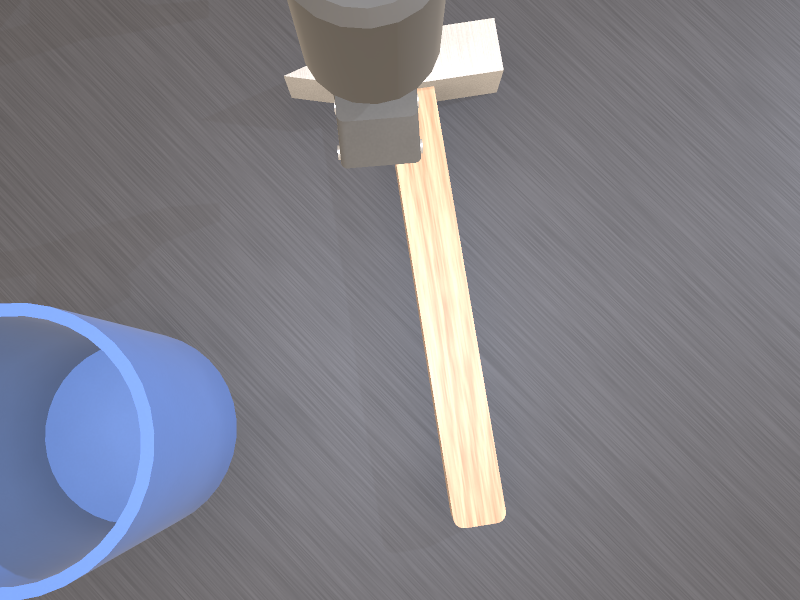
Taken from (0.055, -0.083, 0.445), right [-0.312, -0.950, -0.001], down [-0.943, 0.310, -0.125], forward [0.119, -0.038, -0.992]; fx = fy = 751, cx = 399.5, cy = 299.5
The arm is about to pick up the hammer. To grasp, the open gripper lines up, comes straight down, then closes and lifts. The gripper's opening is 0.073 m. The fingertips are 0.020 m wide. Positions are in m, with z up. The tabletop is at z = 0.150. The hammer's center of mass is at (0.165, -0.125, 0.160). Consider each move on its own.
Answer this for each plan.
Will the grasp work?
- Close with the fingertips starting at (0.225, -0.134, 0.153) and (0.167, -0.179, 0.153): No.
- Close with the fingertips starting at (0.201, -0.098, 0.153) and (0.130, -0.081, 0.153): Yes.
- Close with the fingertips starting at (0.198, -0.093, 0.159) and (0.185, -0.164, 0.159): No.
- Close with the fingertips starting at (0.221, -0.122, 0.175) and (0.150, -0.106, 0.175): No.
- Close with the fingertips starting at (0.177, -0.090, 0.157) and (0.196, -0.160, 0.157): No.
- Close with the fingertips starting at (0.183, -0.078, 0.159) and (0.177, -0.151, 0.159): No.
